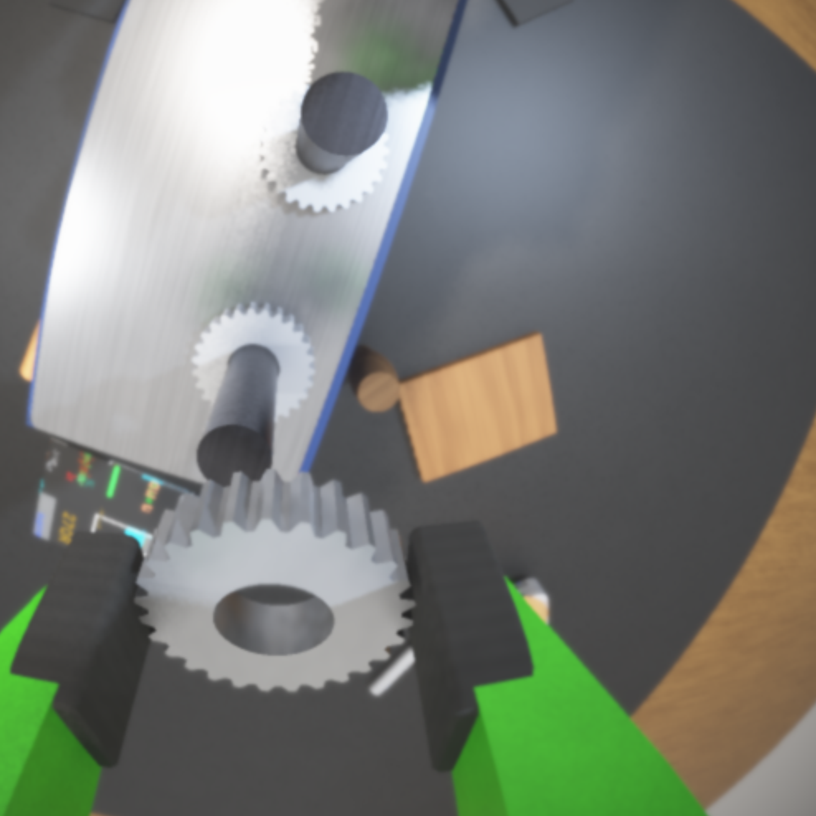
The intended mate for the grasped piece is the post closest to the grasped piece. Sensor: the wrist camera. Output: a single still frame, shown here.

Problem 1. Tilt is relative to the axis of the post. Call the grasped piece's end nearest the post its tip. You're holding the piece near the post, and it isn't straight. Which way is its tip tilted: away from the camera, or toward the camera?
toward
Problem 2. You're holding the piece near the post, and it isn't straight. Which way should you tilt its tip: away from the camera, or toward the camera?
away
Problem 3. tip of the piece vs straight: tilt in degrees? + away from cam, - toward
-6°
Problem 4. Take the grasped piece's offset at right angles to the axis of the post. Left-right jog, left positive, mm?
8.5 mm
